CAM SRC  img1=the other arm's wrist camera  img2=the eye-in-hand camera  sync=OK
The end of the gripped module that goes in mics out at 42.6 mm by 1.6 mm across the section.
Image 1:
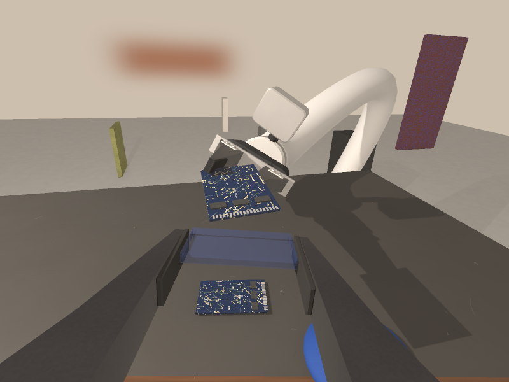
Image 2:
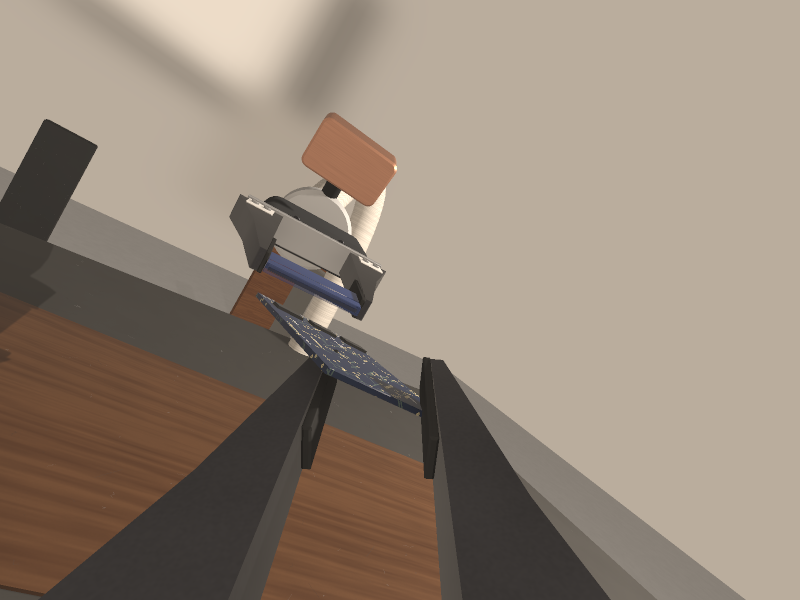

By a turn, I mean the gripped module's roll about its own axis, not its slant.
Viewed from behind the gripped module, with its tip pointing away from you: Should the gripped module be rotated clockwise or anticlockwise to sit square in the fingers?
Anticlockwise
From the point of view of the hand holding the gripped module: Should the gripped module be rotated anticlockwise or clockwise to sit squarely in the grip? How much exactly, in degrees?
31 degrees anticlockwise
